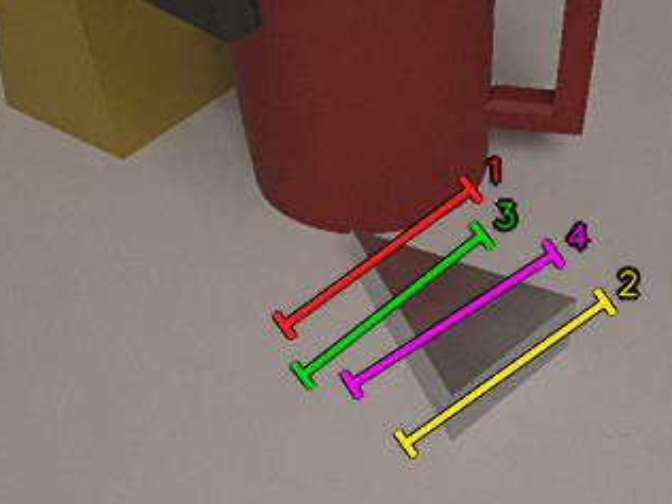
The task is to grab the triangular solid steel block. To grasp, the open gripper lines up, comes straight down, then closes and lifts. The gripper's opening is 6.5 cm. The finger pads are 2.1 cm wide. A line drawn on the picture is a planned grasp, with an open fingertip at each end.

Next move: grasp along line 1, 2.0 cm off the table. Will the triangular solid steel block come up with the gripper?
No
